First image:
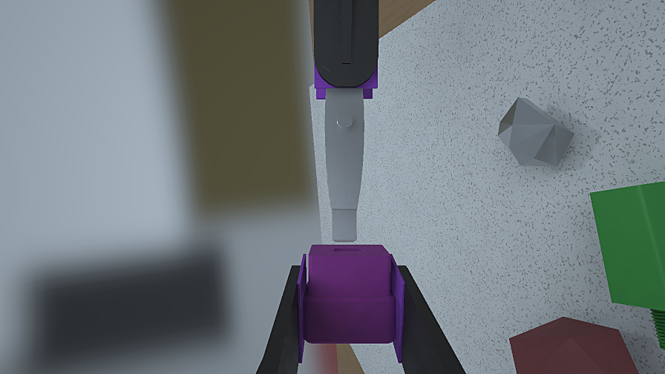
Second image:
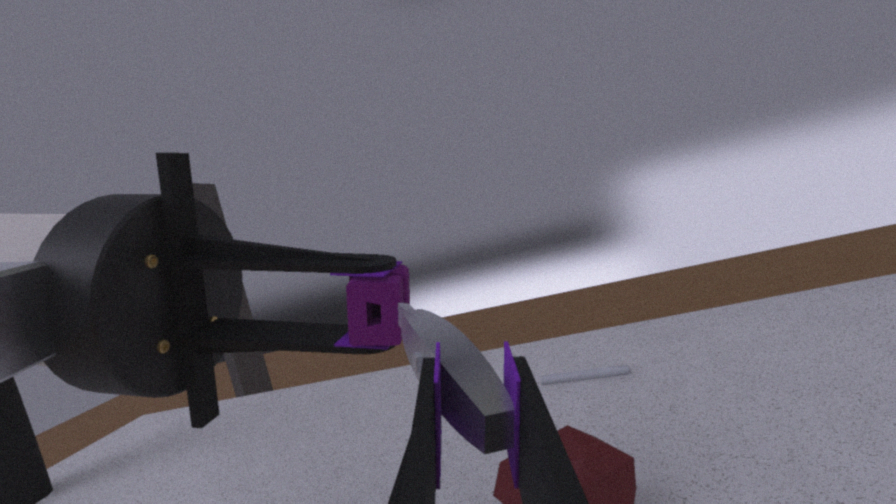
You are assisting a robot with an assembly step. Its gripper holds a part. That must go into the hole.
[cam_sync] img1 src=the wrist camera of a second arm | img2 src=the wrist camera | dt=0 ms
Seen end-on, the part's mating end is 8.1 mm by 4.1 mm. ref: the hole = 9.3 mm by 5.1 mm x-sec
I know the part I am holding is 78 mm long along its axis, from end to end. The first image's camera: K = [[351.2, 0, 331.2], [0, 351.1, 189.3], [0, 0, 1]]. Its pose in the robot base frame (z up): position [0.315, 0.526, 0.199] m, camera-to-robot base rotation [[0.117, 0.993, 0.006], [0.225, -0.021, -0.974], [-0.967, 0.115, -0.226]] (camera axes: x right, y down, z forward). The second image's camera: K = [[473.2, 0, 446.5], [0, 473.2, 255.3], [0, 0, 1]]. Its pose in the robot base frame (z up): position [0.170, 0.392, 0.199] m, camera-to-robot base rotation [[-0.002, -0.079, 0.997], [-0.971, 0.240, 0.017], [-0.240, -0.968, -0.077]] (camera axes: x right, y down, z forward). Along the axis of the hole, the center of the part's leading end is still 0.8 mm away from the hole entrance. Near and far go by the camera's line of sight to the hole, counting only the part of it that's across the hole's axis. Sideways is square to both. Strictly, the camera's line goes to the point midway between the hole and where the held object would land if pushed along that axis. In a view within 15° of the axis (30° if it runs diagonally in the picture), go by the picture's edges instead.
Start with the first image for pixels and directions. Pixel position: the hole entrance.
(348, 249)
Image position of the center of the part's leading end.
(344, 241)
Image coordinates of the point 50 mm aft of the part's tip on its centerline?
(343, 109)
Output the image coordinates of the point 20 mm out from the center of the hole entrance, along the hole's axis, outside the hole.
(348, 183)
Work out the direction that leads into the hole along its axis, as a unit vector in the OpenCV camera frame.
[0.00, 1.00, 0.01]
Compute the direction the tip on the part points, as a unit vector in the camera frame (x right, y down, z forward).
[-0.01, 0.95, -0.32]
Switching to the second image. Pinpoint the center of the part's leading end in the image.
(403, 312)
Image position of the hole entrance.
(374, 314)
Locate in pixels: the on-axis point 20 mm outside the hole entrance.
(364, 335)
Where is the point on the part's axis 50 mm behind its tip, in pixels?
(452, 372)
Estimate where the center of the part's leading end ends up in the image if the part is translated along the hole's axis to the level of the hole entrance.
(404, 312)
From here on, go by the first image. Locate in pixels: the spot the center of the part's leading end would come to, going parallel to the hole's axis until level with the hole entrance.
(344, 243)
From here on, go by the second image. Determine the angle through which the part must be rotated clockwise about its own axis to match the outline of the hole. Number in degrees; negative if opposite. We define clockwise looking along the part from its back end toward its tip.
0
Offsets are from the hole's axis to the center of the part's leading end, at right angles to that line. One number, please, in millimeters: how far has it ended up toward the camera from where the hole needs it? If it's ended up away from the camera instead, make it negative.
+4.8 mm
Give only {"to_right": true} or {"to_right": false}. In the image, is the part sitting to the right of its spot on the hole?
{"to_right": true}
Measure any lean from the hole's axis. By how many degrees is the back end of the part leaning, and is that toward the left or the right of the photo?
18°, toward the right.
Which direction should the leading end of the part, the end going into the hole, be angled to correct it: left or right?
right
